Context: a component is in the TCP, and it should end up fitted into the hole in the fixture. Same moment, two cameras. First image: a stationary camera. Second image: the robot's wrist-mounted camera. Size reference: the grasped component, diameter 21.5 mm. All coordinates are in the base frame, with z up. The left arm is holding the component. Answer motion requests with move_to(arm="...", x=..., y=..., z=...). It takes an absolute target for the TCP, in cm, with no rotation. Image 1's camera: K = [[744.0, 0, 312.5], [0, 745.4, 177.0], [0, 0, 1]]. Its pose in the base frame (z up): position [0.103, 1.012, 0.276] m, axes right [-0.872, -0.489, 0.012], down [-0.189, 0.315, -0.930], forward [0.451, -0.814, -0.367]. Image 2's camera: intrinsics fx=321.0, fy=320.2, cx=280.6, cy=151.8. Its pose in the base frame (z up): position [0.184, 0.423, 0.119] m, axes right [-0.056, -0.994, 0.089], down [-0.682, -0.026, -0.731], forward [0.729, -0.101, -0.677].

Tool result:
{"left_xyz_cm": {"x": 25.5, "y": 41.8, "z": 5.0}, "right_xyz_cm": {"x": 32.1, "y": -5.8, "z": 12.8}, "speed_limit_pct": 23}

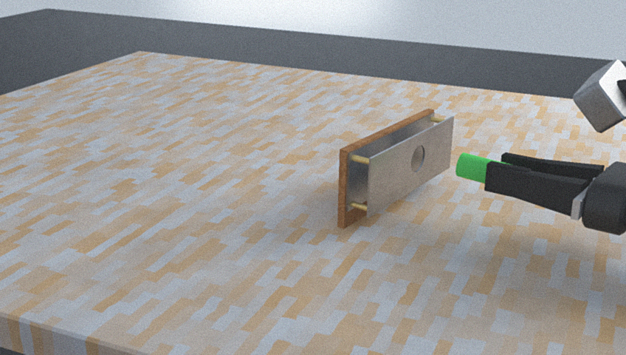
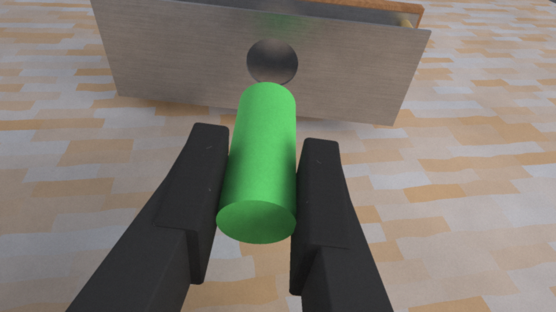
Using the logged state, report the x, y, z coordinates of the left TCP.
{"x": 25.5, "y": 41.8, "z": 5.0}
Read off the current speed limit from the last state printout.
23%
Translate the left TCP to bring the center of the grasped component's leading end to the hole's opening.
move_to(arm="left", x=29.6, y=41.5, z=4.6)
